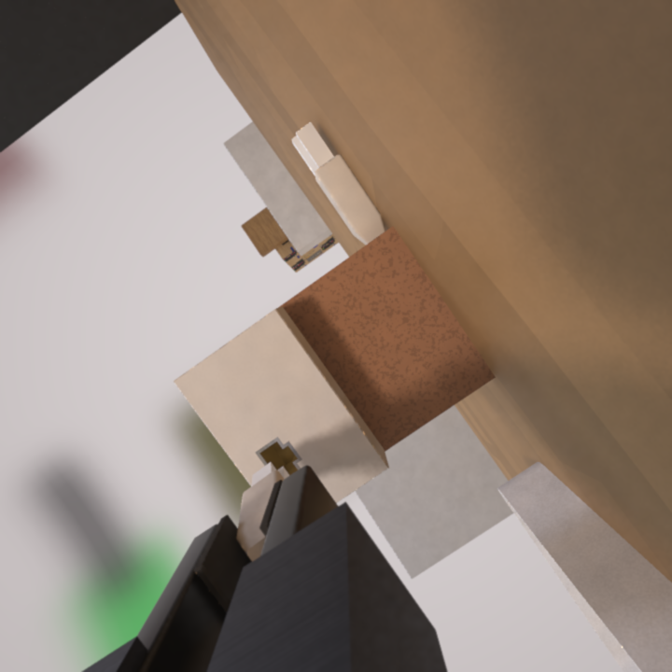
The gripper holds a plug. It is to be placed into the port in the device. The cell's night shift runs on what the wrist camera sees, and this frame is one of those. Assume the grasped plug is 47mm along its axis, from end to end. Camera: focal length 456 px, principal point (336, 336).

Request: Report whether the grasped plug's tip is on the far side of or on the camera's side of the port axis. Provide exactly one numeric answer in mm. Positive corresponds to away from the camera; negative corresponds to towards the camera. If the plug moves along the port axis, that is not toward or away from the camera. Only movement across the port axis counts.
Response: 1.4

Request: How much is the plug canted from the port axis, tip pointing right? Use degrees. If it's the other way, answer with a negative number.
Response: -6.8

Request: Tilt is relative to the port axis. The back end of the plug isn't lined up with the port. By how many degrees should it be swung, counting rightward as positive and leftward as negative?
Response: -6.8°

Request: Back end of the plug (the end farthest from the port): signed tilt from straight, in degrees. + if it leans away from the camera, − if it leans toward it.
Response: -8.5°

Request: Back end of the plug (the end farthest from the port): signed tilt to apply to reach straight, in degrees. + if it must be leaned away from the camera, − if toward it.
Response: 8.5°

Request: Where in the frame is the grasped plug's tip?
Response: (272, 483)

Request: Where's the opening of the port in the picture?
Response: (278, 461)

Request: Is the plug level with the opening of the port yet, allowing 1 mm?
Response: No

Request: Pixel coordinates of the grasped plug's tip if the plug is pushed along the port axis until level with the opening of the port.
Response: (278, 465)
